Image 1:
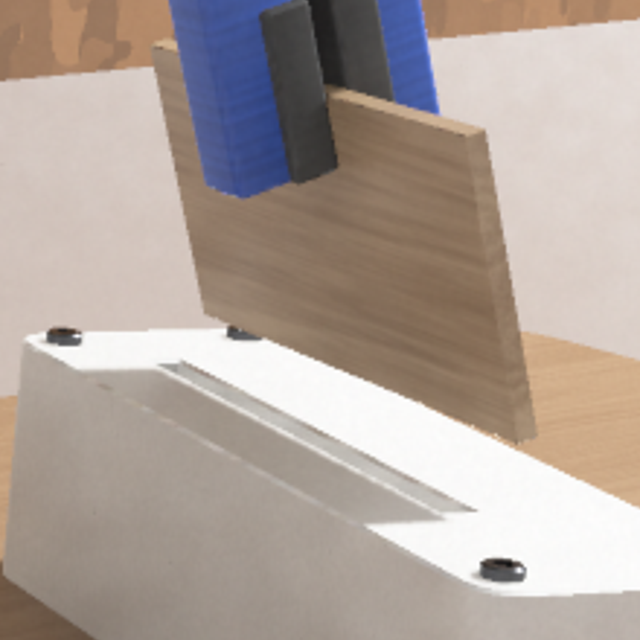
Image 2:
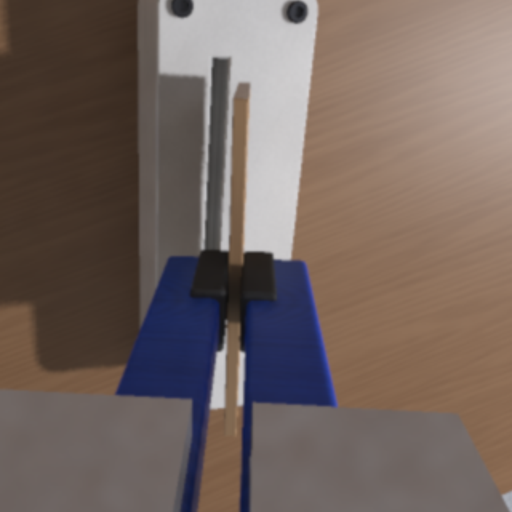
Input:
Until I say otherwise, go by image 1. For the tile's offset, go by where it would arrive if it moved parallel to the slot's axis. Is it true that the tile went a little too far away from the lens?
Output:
No
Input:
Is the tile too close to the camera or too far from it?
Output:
Too close
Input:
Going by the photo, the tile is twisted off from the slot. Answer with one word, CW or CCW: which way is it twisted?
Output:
CCW
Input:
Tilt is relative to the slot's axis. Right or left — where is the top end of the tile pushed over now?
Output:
It is pushed over to the left.
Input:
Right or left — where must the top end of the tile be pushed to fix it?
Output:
It must be pushed to the right.
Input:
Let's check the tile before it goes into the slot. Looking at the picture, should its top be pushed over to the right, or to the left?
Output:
Right
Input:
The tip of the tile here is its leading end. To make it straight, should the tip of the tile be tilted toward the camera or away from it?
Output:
The tip should be tilted 9° toward the camera.
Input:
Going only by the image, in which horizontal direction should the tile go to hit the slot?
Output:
Leftward
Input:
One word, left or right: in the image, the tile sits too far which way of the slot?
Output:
right
